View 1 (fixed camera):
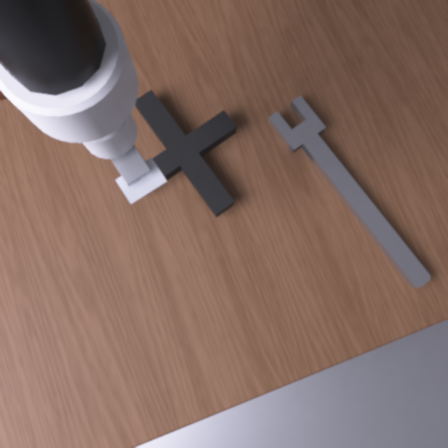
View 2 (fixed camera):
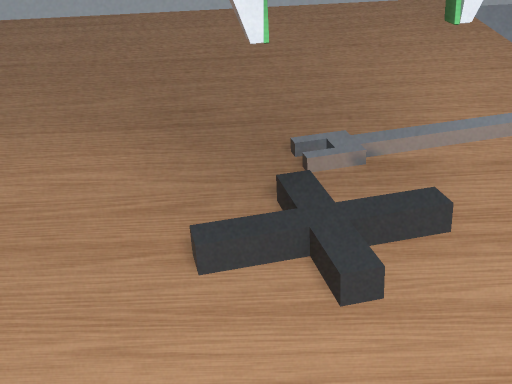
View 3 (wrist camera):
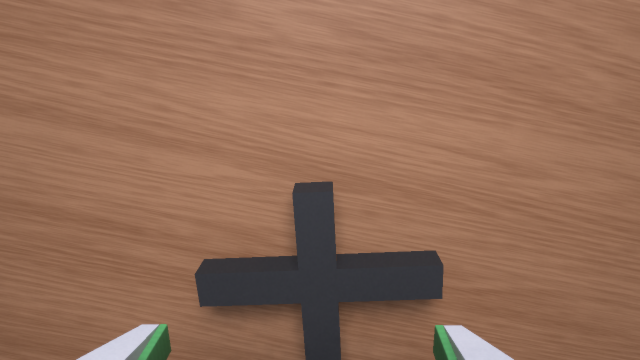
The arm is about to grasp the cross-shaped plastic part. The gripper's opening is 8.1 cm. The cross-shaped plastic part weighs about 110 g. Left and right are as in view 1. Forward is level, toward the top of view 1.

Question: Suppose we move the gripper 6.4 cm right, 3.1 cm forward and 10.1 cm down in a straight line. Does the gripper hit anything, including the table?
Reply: No
